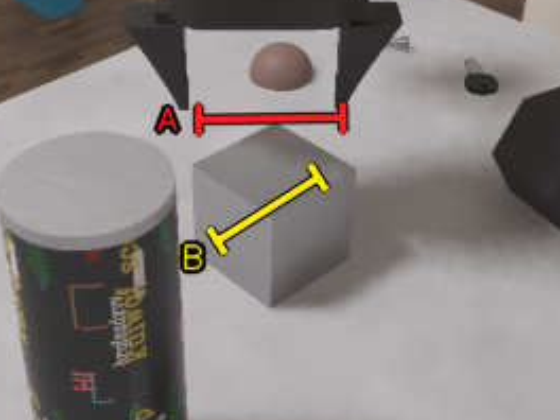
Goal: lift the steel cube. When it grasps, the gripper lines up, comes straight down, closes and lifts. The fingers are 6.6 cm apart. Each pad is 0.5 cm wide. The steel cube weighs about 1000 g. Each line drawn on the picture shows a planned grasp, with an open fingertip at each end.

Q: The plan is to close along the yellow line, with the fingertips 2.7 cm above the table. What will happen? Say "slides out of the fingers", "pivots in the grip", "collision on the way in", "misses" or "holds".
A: holds
